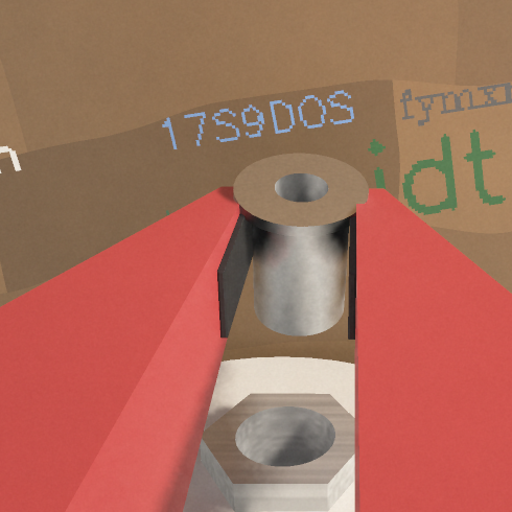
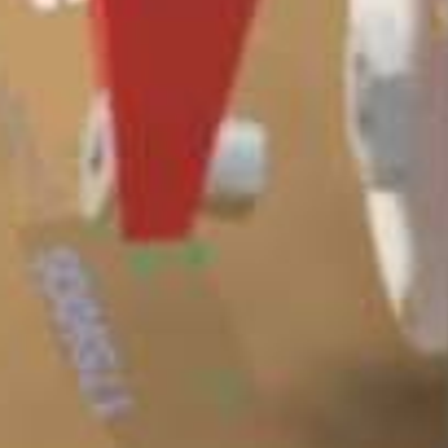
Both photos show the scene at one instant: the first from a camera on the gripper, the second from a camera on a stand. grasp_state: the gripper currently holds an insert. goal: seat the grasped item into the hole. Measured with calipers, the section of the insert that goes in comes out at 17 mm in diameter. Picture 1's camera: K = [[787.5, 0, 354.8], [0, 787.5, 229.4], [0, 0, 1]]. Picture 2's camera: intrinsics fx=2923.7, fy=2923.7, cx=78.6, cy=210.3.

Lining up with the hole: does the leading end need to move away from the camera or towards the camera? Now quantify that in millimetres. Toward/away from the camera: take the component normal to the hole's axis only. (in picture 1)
Towards, 15.2 mm
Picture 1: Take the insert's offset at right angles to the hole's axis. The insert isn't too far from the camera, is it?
Yes, it is.
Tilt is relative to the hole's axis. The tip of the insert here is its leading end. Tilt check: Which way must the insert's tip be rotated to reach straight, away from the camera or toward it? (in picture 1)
The tip must be rotated 15° toward the camera.
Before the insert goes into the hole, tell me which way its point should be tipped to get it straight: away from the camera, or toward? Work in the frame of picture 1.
Toward
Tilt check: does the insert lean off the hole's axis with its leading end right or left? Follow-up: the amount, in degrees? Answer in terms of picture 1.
Left, 1°
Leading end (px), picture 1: [299, 305]
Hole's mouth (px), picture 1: [285, 434]
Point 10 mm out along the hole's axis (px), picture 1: [284, 386]
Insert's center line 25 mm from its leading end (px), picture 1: [301, 194]
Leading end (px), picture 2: [248, 172]
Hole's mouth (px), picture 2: [362, 104]
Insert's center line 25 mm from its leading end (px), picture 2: [106, 153]
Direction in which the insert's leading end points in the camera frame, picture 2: [0.97, 0.13, 0.23]
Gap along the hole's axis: 18.4 mm
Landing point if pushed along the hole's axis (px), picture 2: [354, 163]
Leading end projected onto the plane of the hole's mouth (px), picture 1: [300, 388]
